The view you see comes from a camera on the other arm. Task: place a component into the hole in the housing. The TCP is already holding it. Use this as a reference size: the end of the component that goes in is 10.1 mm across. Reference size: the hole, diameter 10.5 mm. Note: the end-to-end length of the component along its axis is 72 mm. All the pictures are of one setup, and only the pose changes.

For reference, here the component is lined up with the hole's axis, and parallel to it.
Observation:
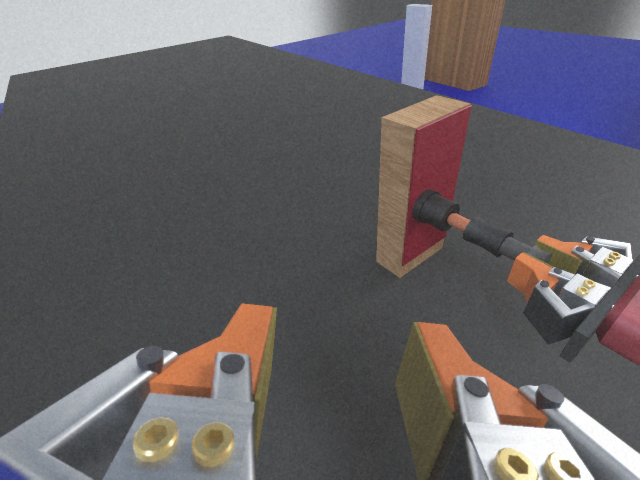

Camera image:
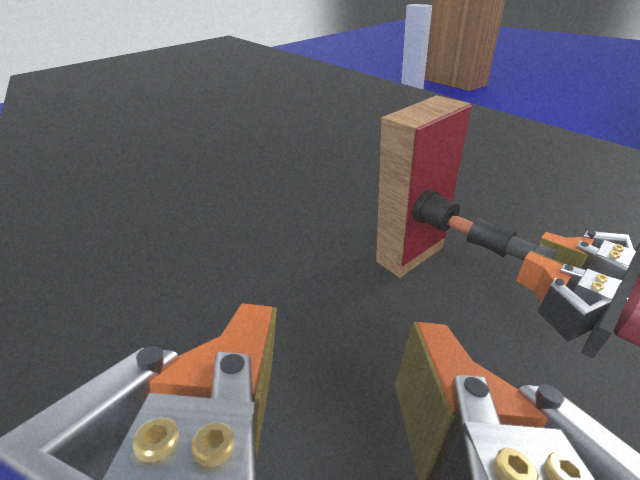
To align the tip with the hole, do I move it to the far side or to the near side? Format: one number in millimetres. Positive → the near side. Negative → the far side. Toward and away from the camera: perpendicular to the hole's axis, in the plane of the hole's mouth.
-0.1
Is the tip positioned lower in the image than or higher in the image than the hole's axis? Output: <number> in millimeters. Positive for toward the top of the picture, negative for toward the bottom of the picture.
-1.6
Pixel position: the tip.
[451, 220]
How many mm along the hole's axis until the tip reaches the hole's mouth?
1.9 mm

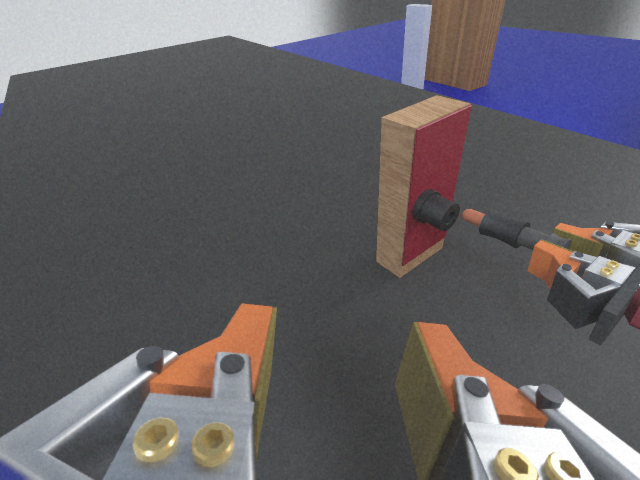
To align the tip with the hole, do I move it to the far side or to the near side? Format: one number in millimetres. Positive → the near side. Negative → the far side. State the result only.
+9.2
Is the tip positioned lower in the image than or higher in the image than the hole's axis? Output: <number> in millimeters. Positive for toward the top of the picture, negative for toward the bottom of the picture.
+7.8
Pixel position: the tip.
[465, 213]
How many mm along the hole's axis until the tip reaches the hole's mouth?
4.9 mm

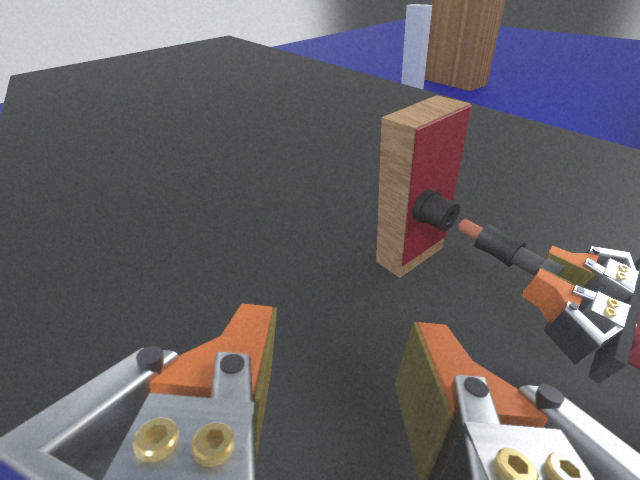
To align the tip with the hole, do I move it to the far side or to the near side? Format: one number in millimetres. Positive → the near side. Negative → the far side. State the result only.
+1.8
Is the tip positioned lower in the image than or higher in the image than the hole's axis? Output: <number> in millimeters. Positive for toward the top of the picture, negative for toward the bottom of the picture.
-0.4
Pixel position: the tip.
[461, 224]
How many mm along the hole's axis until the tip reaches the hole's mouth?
9.5 mm

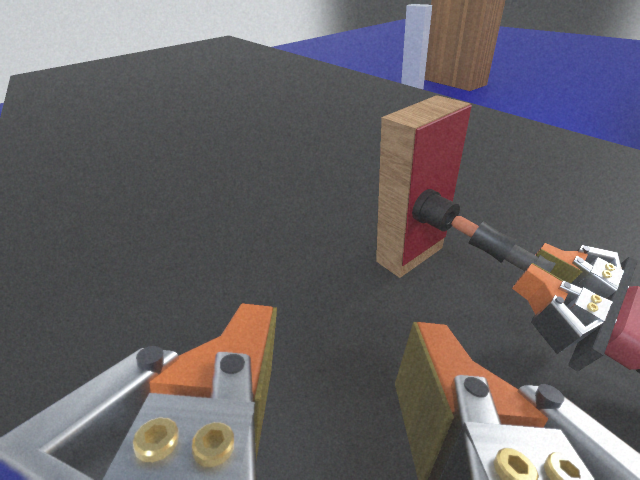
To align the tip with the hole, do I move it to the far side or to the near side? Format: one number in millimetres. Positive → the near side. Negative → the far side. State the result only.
0.0
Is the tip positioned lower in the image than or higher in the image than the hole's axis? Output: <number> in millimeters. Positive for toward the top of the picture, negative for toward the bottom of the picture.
0.0
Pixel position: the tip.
[454, 220]
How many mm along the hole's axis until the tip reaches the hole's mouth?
3.8 mm

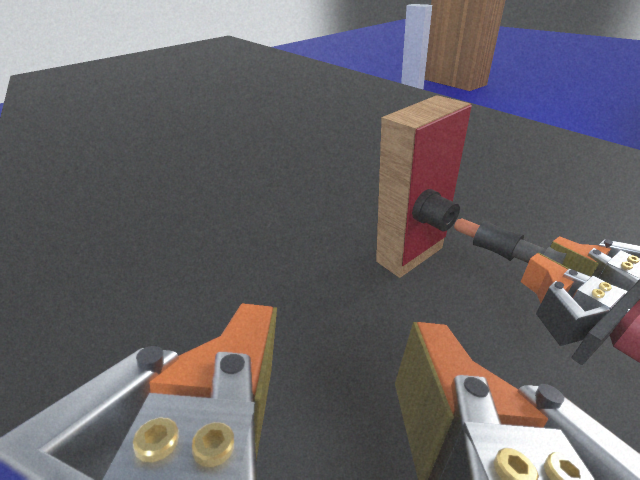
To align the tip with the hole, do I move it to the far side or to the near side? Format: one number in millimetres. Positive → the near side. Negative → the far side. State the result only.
-1.1
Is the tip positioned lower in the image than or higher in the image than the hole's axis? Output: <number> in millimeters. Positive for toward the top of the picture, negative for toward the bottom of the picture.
-1.6
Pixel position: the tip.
[456, 223]
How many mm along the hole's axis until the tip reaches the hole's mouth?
7.5 mm

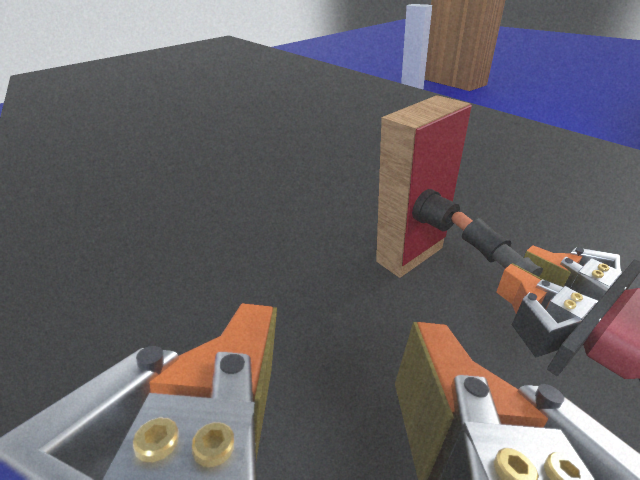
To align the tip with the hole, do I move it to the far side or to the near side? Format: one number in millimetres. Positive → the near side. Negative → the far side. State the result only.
+4.5
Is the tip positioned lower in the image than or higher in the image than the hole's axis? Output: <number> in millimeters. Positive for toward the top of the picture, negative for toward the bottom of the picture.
+3.3
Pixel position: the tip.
[455, 215]
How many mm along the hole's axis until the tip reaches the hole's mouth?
1.0 mm

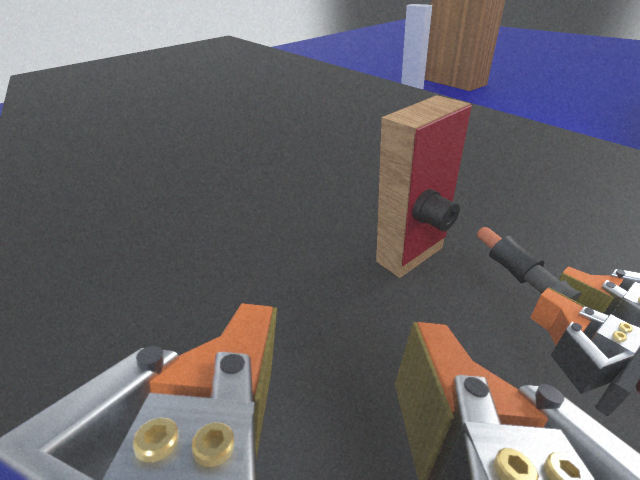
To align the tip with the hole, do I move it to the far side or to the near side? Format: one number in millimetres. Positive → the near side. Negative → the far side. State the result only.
+1.4
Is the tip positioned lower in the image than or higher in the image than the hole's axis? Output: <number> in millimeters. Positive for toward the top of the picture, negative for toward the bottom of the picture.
+1.3
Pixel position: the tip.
[481, 231]
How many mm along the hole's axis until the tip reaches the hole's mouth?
25.6 mm
